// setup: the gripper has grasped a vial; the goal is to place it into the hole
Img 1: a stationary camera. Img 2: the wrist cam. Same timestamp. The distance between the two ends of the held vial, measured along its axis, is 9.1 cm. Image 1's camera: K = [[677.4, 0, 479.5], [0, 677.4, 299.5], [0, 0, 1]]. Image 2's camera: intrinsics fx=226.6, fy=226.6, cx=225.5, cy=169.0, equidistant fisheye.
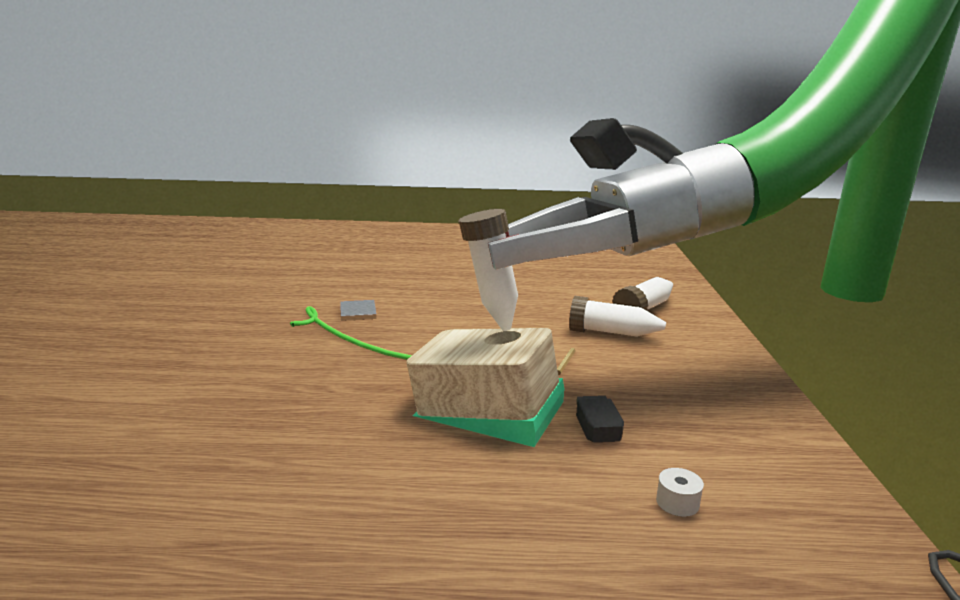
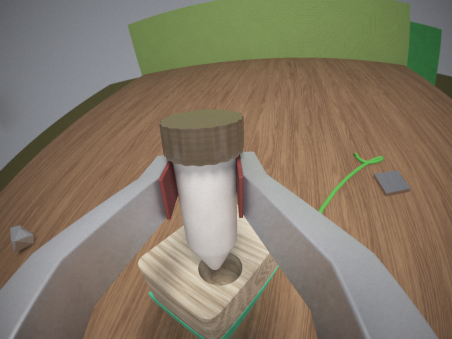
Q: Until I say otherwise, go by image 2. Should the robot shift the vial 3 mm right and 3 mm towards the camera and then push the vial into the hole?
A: Not yet. That move goes the wrong way. Tilt the vial's back end 3° towards the camera, pivoting on its tip. Shift the vial 3 mm right and 3 mm away from the camera. Then slide it straight in.
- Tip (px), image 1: [506, 329]
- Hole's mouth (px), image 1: [502, 337]
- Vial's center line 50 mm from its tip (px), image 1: [493, 267]
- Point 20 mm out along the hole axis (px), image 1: [498, 313]
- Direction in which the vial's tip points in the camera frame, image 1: [0.21, 0.93, 0.30]
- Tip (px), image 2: [215, 265]
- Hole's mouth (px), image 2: [220, 267]
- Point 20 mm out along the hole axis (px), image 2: [218, 247]
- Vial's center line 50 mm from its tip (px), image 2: [208, 199]
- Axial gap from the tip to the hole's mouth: 7 mm
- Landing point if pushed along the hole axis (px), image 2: [215, 271]
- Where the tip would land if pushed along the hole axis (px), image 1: [508, 337]
